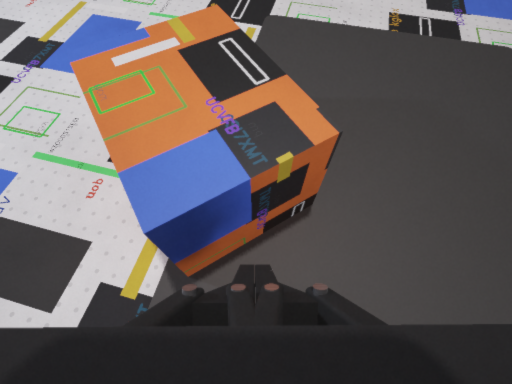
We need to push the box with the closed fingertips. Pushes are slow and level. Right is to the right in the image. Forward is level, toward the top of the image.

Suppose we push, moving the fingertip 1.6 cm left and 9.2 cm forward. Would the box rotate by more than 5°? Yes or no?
Yes

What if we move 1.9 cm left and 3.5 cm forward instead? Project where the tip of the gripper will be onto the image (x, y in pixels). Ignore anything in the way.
[214, 212]
